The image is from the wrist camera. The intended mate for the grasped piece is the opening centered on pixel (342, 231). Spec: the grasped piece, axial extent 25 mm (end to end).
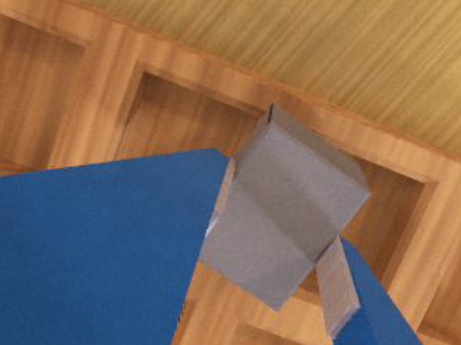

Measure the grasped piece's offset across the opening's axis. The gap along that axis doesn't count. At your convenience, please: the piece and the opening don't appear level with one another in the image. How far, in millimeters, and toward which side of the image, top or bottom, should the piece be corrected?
Toward the bottom, 11.4 mm
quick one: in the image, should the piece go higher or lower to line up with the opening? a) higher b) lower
b
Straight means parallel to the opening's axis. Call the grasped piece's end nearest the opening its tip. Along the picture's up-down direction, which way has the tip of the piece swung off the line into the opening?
Upward
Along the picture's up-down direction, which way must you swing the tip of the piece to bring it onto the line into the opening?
Downward
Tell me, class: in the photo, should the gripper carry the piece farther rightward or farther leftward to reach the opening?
It should carry it farther rightward.
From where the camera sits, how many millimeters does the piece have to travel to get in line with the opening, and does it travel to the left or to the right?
15.0 mm, to the right
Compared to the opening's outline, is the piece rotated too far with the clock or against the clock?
with
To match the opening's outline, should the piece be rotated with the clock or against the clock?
against
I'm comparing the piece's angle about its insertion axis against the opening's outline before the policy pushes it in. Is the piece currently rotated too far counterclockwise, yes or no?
No.
